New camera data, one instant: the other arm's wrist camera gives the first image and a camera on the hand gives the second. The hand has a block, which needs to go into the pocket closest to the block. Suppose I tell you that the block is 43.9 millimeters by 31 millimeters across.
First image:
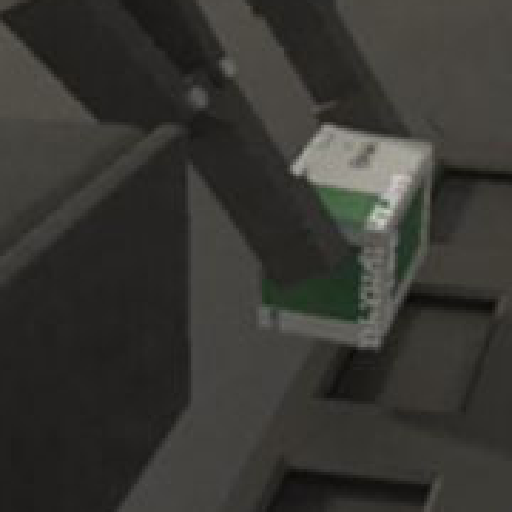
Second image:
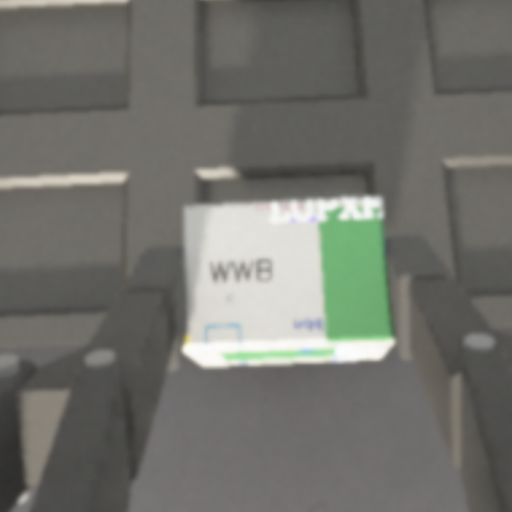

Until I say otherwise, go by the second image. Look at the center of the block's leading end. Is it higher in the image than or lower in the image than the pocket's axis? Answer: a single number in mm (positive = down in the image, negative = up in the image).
+19.1
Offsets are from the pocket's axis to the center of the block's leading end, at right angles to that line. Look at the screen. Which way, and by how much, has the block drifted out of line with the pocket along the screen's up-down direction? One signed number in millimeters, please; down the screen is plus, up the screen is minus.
+19.1 mm
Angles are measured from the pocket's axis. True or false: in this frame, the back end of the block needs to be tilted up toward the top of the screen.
False
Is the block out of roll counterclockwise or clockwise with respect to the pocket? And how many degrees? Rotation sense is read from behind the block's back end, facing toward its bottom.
0.0 degrees
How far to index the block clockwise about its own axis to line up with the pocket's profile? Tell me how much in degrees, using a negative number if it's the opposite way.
0.0
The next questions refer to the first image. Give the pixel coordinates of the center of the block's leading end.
[346, 290]
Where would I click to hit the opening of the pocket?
[416, 340]
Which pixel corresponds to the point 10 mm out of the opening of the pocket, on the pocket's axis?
[415, 310]
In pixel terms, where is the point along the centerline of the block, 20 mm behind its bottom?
[349, 228]
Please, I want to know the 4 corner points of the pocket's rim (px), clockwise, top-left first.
[380, 282], [500, 294], [458, 408], [322, 393]
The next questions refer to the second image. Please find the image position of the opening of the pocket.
[287, 233]
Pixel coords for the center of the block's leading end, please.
[288, 299]
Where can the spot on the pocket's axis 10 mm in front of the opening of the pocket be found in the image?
[287, 228]
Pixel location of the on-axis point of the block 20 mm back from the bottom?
[286, 284]
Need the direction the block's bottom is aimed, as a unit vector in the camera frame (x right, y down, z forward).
[0.04, 0.41, 0.91]
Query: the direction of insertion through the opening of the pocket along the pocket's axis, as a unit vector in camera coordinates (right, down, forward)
[0.03, 0.31, 0.95]
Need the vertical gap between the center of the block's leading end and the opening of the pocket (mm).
13.7
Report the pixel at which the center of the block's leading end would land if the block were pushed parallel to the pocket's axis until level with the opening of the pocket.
[288, 302]
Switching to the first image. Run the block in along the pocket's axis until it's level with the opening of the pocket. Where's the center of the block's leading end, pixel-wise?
[349, 332]
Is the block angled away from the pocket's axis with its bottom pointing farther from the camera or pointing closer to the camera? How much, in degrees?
1.6 degrees farther
